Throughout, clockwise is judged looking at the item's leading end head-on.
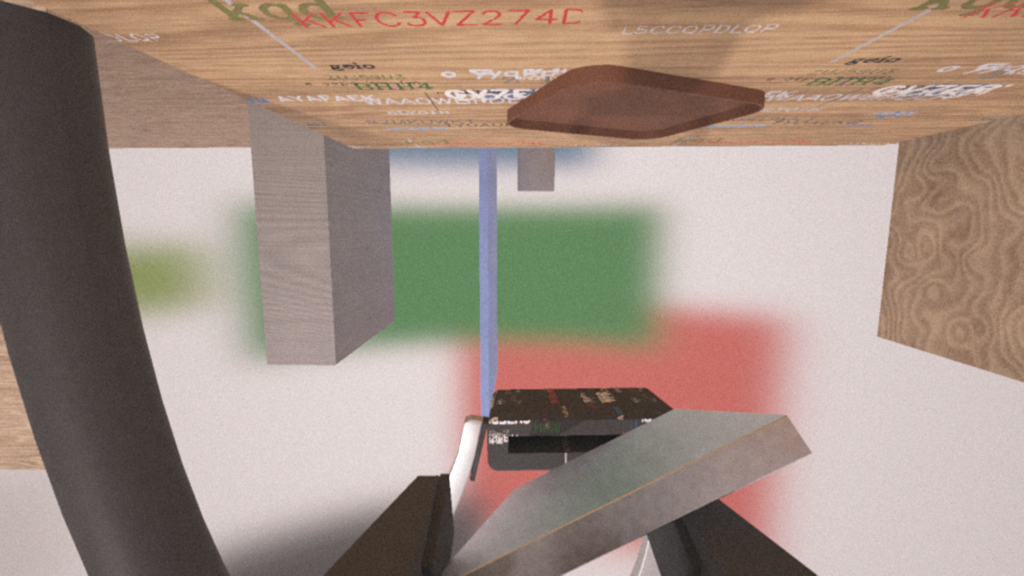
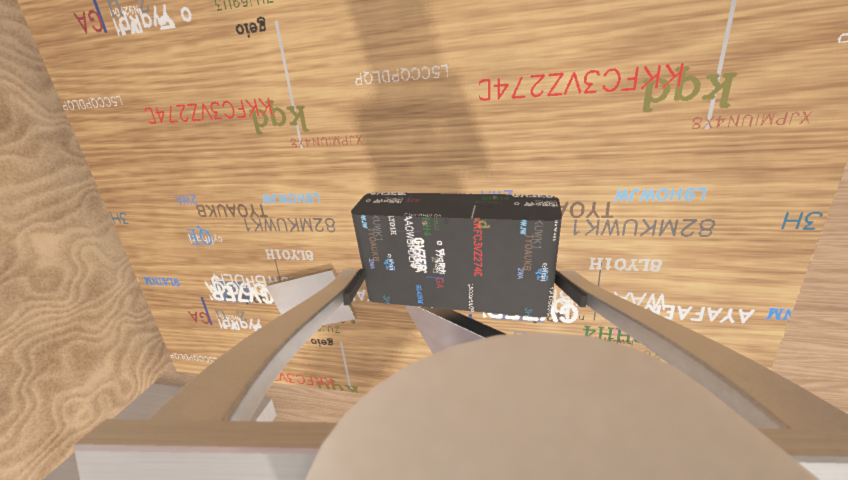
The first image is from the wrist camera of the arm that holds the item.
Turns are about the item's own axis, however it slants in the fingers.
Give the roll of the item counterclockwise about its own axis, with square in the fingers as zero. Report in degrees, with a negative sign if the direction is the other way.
-25
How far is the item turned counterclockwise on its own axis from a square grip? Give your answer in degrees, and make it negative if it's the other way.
-25
